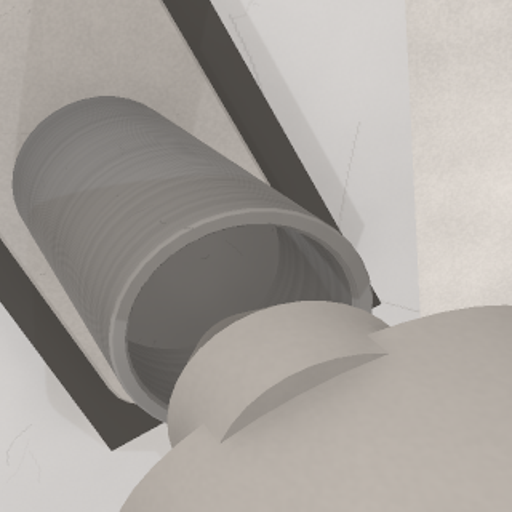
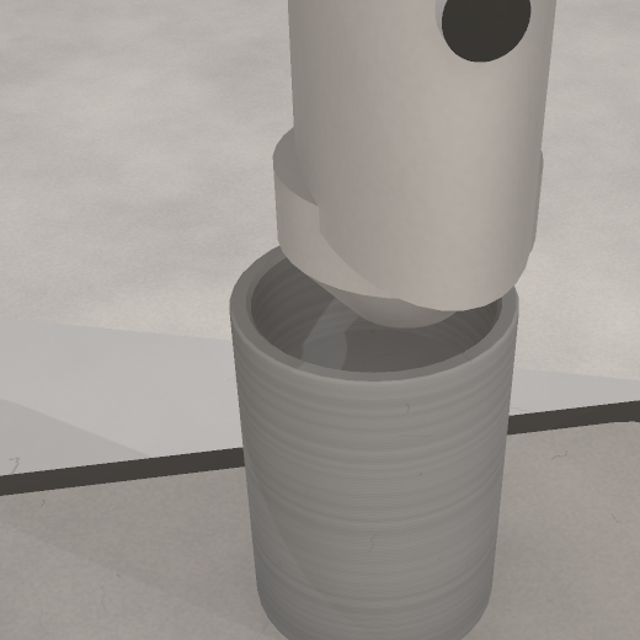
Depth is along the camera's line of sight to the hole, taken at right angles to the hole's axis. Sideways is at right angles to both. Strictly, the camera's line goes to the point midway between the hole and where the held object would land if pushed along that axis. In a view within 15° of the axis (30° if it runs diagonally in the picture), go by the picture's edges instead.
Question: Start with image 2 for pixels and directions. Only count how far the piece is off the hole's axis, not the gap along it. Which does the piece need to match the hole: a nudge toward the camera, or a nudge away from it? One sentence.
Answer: It needs a nudge away from the camera.
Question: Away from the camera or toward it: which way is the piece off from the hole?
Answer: toward
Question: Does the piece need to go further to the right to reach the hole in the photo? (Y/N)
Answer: N
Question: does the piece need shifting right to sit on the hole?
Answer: no
